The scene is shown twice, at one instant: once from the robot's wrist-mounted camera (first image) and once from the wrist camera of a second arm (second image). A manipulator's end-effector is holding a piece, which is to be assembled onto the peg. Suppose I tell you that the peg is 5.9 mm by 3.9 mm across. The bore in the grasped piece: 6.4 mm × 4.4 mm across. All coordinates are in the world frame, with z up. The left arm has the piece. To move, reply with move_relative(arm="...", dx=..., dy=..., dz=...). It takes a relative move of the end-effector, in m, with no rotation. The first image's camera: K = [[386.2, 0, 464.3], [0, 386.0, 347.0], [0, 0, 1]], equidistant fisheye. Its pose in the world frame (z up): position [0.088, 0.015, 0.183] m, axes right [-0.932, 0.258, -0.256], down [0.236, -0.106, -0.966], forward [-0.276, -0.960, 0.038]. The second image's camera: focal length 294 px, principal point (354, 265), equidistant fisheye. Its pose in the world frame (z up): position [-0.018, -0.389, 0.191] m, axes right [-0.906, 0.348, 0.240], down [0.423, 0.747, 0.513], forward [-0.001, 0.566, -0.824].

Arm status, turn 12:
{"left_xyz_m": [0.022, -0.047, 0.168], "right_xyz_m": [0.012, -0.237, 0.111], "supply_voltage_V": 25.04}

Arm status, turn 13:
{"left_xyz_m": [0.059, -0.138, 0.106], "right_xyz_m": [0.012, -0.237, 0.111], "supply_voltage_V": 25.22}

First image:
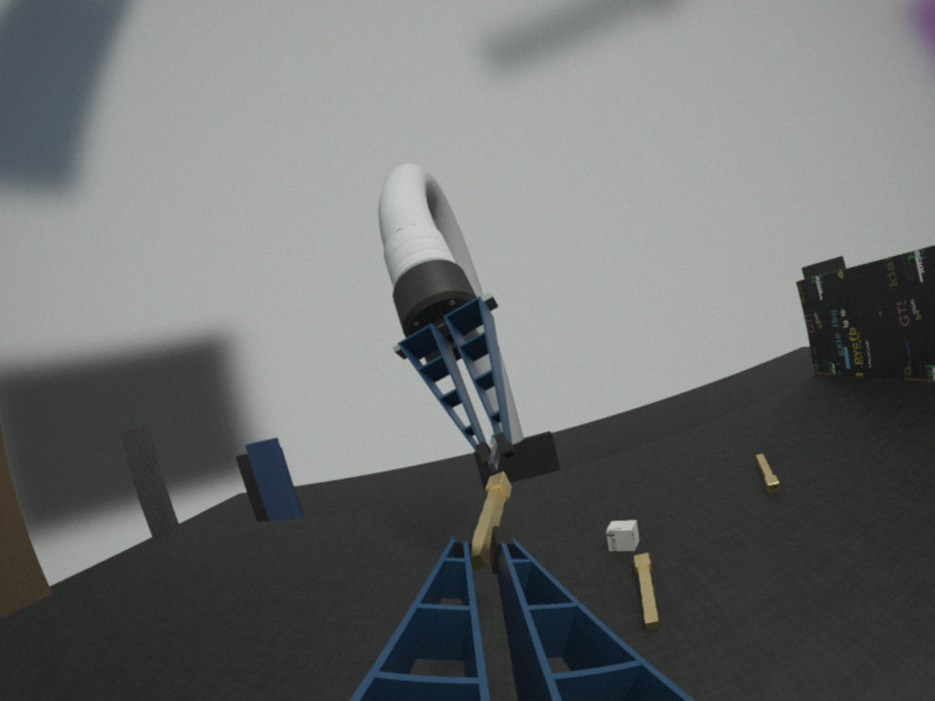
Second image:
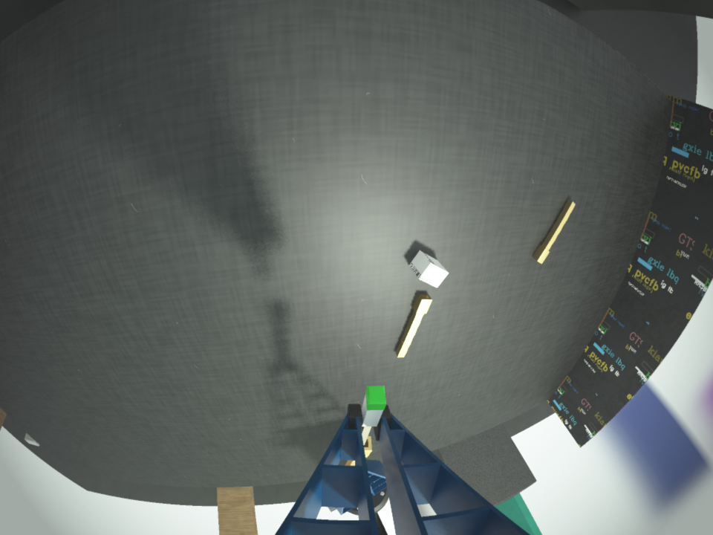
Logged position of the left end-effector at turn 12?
[0.022, -0.047, 0.168]
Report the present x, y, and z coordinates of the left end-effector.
[0.059, -0.138, 0.106]
